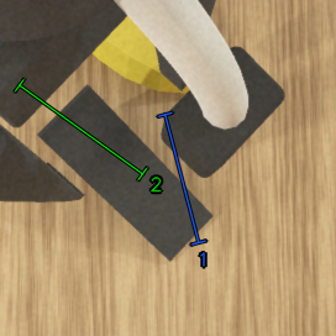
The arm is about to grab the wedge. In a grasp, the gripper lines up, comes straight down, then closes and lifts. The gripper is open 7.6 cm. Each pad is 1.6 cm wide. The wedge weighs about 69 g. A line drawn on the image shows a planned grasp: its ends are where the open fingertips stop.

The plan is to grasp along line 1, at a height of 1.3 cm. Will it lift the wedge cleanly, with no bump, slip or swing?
No.
